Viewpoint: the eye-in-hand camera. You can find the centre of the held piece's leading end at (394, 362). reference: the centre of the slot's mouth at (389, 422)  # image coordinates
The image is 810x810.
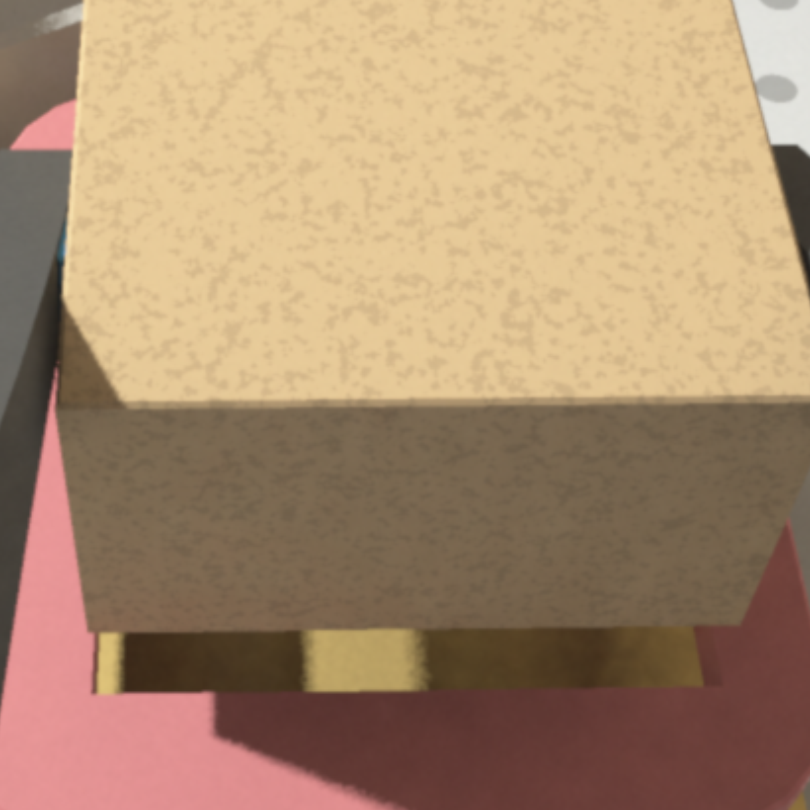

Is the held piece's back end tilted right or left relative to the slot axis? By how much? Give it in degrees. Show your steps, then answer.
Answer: Leading end at (394, 362)
20 mm back along its center line: (411, 204)
If it were straight, that would be at (411, 205)
The difference has a component of 0.1 px left
At about 13.73 px/mm, that's 0.1 / 13.73 = 0.0 mm
Its back end leans asin(0.0 / 20) = 0° that way
Final answer: 0°

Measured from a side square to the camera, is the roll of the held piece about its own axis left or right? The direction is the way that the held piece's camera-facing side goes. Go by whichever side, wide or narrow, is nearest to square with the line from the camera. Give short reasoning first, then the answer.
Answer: Across its leading end, its midline runs from (102, 364) to (684, 359)
Square to the camera, that would run from (107, 329) to (689, 395)
So it's rolled about 9° right
Final answer: right

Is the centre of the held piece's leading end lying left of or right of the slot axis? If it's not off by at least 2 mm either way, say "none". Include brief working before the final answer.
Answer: Leading end at (394, 362), slot at (389, 422)
Gap along the axis ≈ 8.7 mm
Pushed straight in, it lands at (388, 420)
Its miss has a component of 1.2 px left
Scale that way ≈ 11.79 px/mm
Offset = 1.2 / 11.79 = 0.1 mm
Final answer: none

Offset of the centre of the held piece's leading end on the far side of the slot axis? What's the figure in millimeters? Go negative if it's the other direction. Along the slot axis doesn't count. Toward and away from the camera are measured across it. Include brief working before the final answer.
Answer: Leading end at (394, 362), slot at (389, 422)
Gap along the axis ≈ 8.7 mm
Pushed straight in, it lands at (388, 420)
Its miss has a component of 1.4 px farther from the camera
Scale that way ≈ 9.92 px/mm
Offset = 1.4 / 9.92 = 0.1 mm
Final answer: 0.1

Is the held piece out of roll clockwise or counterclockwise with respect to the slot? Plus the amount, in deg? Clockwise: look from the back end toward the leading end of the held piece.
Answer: 0°

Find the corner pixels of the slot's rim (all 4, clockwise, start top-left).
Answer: (115, 205), (630, 201), (723, 686), (91, 694)

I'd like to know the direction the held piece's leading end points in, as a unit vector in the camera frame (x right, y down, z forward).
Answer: [-0.01, 0.65, 0.76]
